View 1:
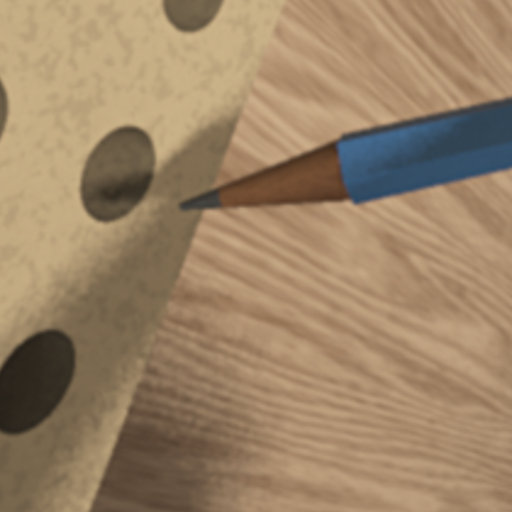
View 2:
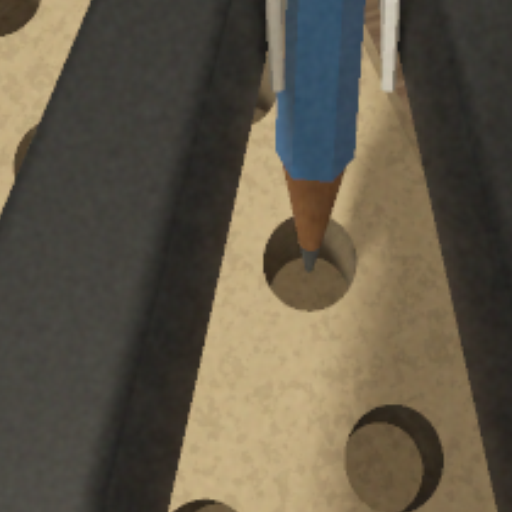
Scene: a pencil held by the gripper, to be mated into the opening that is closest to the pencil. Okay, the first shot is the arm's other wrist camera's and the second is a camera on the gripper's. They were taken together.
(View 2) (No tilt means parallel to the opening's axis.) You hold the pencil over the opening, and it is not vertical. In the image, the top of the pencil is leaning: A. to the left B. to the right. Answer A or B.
B

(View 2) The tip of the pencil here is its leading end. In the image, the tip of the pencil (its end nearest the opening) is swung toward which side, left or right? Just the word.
left

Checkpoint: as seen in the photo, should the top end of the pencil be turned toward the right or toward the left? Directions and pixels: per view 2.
left

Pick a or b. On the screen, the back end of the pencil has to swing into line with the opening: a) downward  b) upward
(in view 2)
a

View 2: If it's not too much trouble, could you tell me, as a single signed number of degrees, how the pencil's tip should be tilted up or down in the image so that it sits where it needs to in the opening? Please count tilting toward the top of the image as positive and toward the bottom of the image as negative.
+32°

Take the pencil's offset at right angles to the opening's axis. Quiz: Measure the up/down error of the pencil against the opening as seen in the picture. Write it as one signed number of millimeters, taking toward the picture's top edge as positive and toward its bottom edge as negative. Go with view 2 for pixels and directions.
-2.0 mm

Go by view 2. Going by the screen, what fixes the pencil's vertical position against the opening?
Bring it higher
